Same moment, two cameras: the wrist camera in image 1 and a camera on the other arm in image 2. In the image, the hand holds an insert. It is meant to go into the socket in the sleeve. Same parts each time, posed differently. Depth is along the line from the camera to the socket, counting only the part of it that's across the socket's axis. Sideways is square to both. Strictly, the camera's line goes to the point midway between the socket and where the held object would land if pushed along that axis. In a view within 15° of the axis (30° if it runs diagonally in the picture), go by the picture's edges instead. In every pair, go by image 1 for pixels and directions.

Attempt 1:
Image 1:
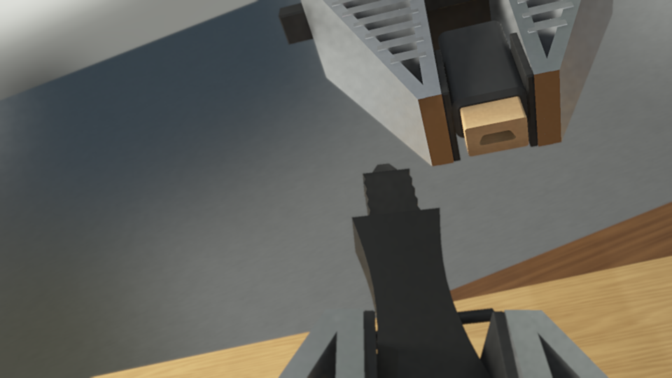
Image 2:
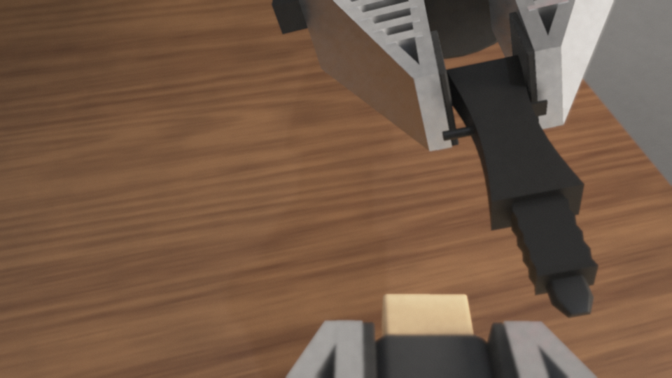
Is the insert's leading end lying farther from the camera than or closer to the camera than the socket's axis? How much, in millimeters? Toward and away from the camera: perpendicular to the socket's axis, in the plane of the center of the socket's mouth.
Farther, 2.0 mm
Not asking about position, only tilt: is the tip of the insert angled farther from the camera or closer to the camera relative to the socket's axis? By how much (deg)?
Farther, 6°
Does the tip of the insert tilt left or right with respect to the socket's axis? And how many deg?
Left, 6°
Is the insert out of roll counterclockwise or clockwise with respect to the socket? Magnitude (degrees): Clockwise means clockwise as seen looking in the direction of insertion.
Clockwise, 10°
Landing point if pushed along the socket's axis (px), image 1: (383, 164)

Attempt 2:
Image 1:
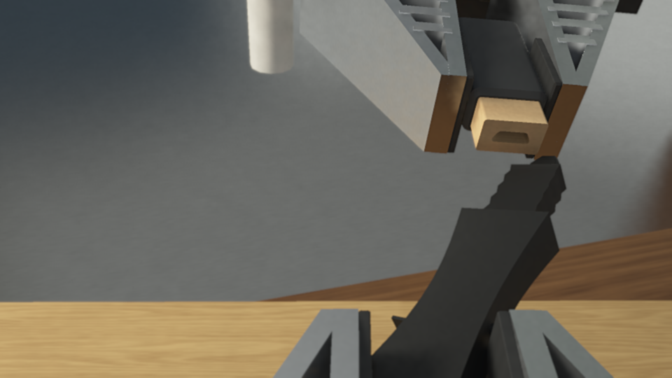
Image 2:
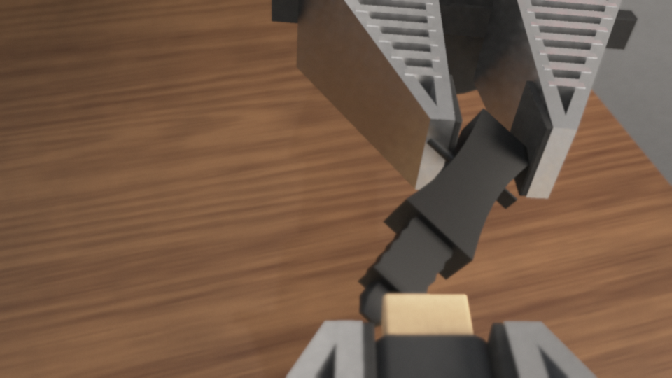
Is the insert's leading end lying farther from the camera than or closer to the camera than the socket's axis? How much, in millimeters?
Farther, 6.7 mm
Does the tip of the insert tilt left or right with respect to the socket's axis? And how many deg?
Right, 29°
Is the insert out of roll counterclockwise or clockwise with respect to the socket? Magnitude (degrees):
Counterclockwise, 30°
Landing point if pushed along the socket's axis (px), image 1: (547, 154)

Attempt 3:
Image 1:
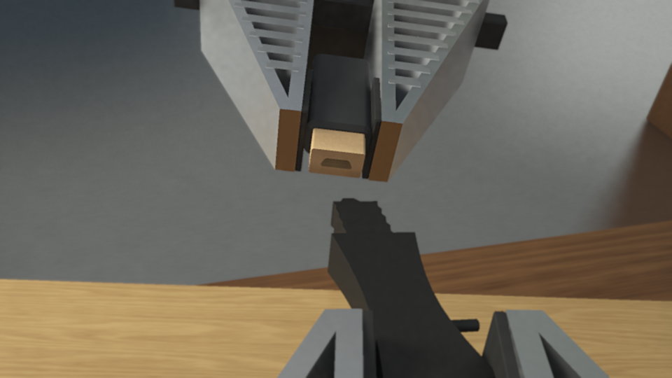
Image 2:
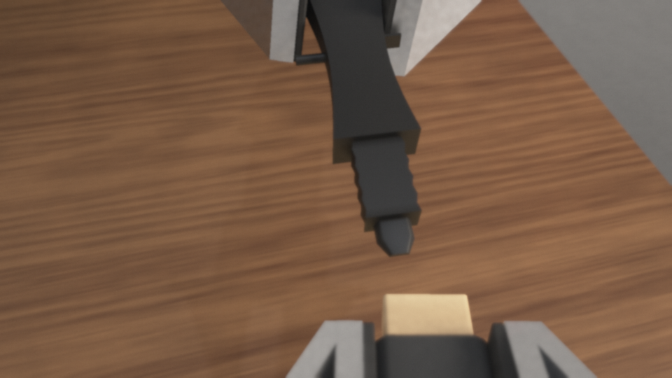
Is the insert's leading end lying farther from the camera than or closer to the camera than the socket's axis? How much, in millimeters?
Farther, 0.4 mm
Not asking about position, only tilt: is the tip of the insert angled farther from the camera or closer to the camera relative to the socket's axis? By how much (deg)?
Farther, 18°
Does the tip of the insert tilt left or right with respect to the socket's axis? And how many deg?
Left, 12°
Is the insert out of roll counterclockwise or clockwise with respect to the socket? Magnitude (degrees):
Counterclockwise, 1°
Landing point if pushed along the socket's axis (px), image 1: (348, 165)

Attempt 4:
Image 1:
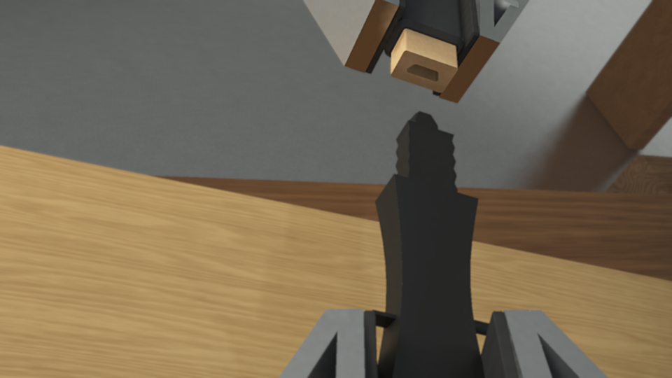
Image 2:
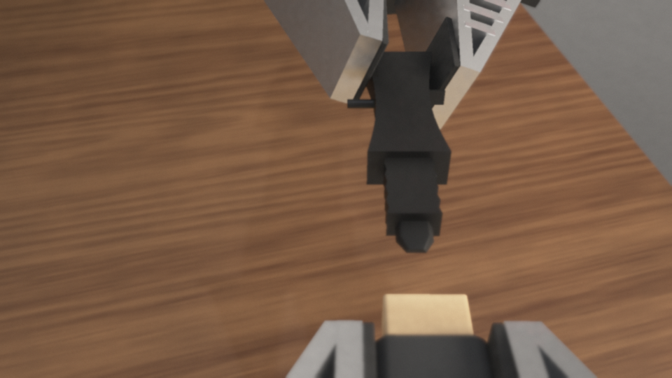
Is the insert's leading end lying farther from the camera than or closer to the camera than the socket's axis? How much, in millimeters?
Farther, 0.3 mm
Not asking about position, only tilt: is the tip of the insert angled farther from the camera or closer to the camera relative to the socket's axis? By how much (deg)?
0°
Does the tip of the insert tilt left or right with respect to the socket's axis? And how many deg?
0°
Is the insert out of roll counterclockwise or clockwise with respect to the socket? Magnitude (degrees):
0°
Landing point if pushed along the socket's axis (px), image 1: (423, 73)

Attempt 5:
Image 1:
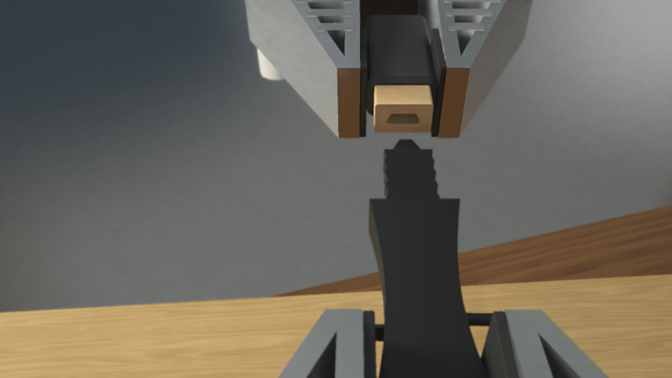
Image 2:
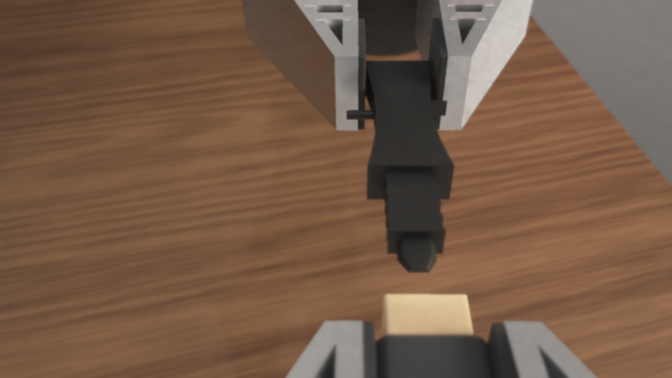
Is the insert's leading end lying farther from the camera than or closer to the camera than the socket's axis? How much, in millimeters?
0.0 mm
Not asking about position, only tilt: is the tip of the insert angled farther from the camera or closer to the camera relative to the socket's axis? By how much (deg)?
0°
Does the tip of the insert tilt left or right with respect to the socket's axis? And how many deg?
0°
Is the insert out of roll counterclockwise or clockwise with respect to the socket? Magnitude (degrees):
0°
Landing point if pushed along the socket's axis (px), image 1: (403, 118)

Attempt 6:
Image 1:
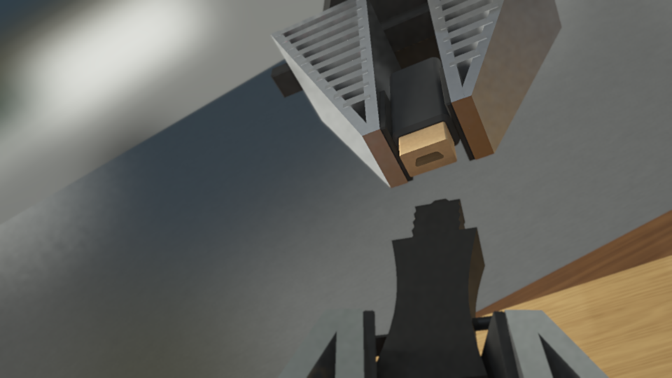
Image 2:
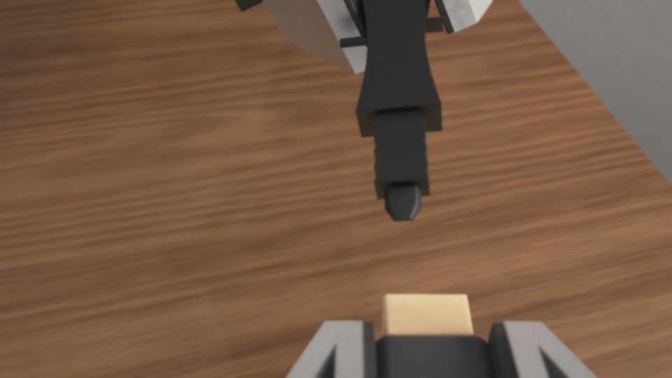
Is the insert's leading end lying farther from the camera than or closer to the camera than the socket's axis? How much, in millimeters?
Closer, 1.7 mm
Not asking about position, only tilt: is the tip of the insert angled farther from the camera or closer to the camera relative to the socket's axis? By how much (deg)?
Farther, 16°
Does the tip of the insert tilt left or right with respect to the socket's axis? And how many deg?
Right, 5°
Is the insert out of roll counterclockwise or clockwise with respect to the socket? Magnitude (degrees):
Clockwise, 9°
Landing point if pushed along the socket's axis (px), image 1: (433, 151)
